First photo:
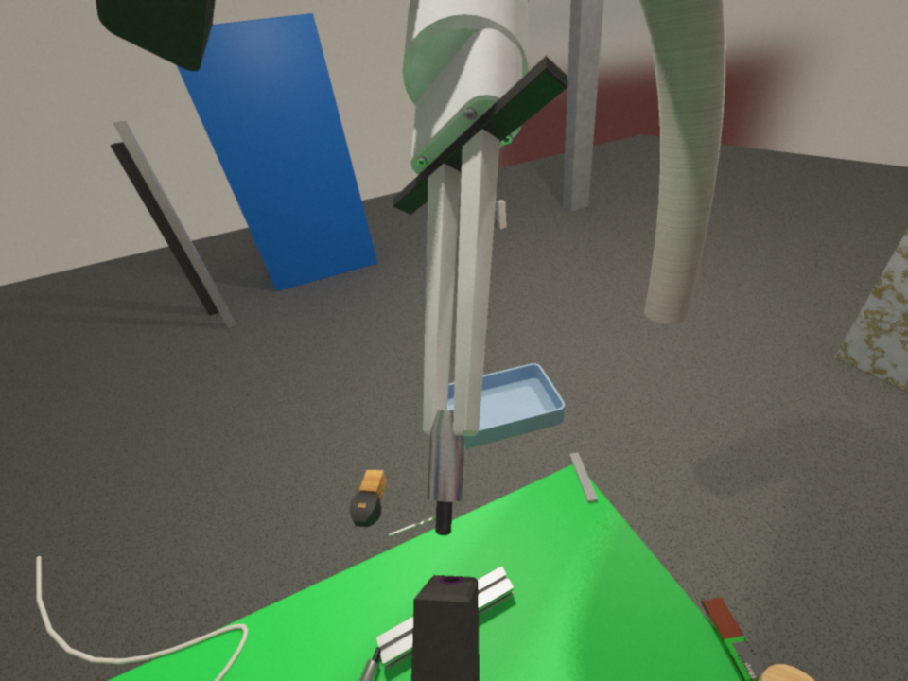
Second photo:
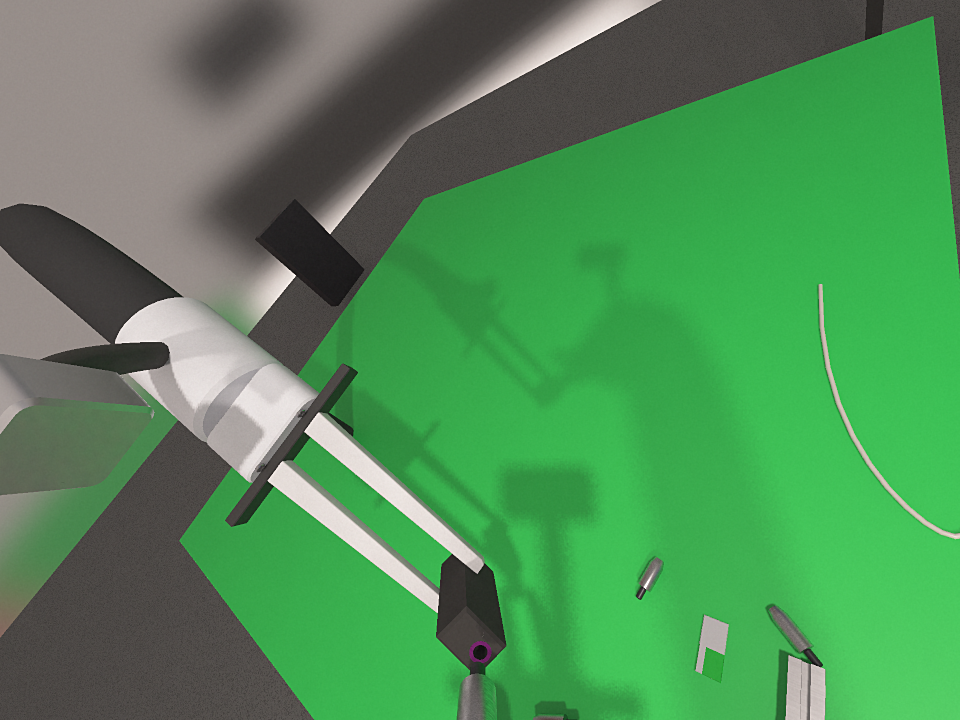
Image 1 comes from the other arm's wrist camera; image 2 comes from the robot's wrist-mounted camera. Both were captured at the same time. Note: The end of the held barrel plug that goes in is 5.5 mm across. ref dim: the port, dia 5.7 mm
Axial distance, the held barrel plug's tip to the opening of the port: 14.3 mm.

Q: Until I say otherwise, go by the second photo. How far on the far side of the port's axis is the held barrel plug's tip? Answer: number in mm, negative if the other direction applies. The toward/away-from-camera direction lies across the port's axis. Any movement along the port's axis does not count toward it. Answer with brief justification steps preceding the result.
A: The second photo: tip at [477, 667], port at [480, 652]
The first photo: tip at [443, 534], port at [450, 580]
Let g be the gap along the axis, d the offset away from the second photo's camera, and s the offset to the right in the second photo
s ≈ -1.4 mm
In the second photo it looks 4.3 mm out along the axis: 0.57 g + 0.82 d + 0.01 s = 4.3
In the first photo it looks 12.8 mm out along the axis: 0.97 g + 0.16 d + 0.19 s = 12.8
Solving: g = 14.2 mm, d = -4.6 mm
So: -4.6
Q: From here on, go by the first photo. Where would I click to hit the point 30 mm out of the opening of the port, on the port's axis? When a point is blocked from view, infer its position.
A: [451, 483]
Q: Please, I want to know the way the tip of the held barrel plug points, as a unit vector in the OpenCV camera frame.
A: [-0.04, 0.97, -0.25]
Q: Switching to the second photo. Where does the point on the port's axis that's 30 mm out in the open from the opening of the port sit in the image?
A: [485, 718]
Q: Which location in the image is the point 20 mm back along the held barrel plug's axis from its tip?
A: [476, 716]
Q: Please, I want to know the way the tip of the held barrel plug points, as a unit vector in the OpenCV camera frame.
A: [0.01, 0.01, 1.00]
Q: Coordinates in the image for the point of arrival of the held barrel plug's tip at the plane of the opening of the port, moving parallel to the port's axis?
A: [475, 640]
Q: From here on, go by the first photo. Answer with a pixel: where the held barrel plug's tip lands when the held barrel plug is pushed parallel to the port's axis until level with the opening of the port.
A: [442, 583]
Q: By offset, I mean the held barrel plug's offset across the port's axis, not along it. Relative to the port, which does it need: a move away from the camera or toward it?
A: away
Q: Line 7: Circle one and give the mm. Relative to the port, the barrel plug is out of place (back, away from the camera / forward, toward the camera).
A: Forward, toward the camera, 4.1 mm
